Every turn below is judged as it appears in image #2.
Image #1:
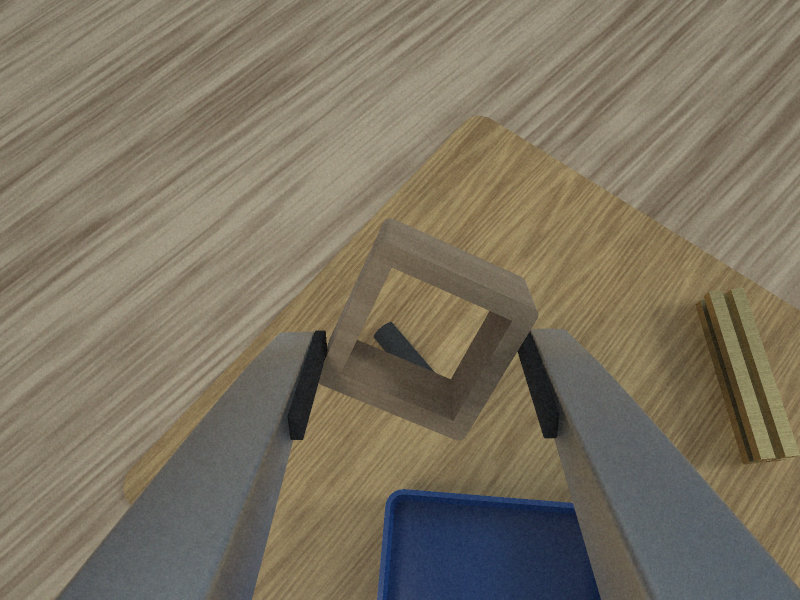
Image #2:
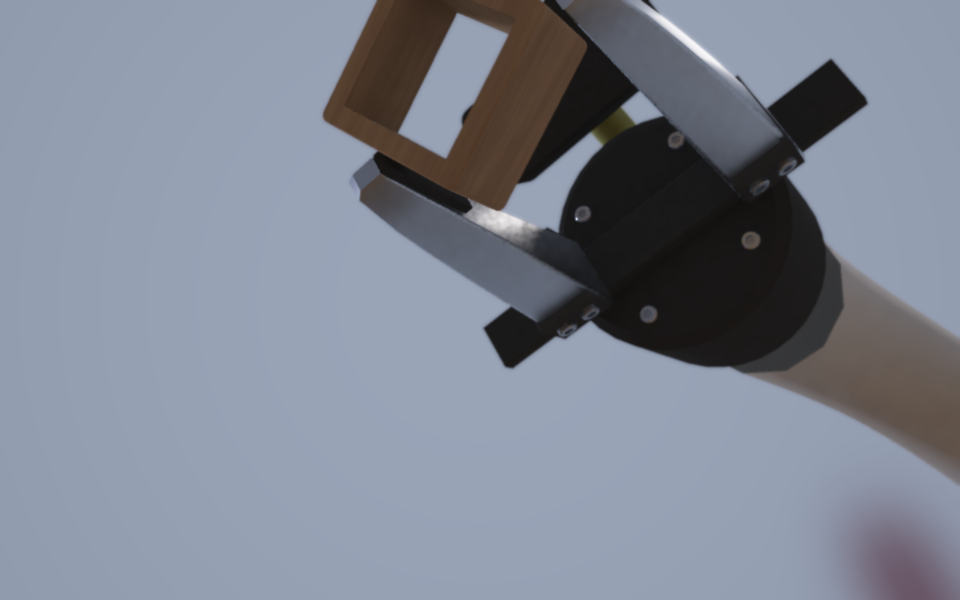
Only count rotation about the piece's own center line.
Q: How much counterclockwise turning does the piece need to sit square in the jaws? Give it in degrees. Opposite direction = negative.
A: -26
